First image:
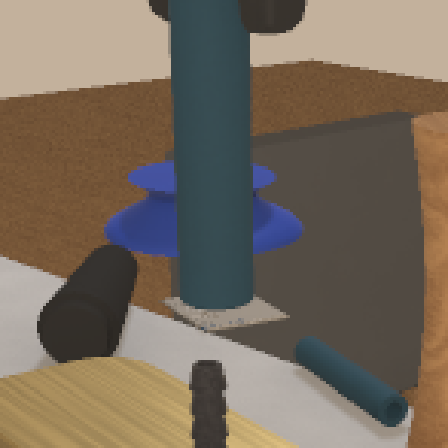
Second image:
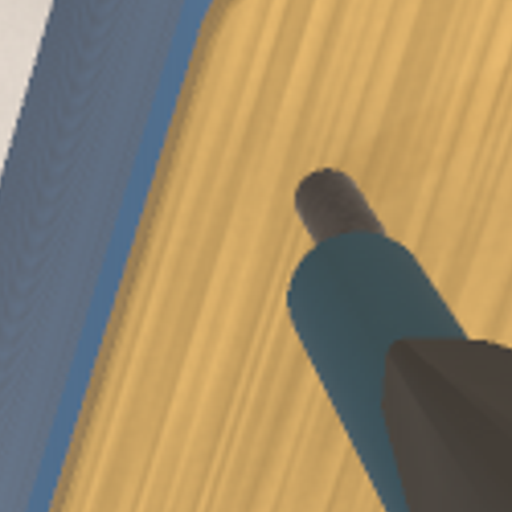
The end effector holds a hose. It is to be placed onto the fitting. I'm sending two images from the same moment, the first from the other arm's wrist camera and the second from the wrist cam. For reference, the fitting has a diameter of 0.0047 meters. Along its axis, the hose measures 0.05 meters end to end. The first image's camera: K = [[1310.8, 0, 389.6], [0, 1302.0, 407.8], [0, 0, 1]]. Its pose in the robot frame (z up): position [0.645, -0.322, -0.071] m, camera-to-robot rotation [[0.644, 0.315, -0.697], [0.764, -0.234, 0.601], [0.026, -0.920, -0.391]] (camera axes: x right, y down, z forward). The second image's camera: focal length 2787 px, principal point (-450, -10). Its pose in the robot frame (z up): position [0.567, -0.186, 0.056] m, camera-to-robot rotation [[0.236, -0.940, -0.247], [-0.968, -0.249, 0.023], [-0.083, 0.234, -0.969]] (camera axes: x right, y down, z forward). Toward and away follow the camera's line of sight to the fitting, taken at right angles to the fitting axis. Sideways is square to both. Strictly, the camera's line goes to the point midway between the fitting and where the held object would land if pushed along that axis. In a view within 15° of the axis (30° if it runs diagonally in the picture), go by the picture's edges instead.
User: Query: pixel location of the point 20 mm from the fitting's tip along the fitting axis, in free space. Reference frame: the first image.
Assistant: (202, 207)

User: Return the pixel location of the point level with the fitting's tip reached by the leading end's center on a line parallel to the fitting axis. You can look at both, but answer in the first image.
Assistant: (218, 360)

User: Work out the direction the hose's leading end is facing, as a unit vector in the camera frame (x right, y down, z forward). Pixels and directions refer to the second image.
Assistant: [0.08, -0.23, 0.97]

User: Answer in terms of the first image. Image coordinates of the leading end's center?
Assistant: (216, 298)

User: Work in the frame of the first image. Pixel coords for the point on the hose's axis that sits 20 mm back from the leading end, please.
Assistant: (212, 136)

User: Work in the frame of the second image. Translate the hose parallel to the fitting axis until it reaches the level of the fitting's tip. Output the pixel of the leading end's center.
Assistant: (333, 255)

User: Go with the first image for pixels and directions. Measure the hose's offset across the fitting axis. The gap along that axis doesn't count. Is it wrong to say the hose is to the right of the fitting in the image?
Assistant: No

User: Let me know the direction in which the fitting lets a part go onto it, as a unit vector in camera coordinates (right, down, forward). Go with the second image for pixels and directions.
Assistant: [0.08, -0.23, 0.97]

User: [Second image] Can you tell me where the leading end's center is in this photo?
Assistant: (356, 295)

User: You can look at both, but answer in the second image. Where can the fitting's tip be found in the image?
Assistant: (361, 257)

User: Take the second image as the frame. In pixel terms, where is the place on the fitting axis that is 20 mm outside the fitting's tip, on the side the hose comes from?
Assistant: (426, 362)

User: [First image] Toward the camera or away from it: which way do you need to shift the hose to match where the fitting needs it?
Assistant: Toward

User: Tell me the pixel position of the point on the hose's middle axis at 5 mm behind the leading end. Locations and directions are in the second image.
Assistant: (371, 322)

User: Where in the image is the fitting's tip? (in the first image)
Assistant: (207, 364)
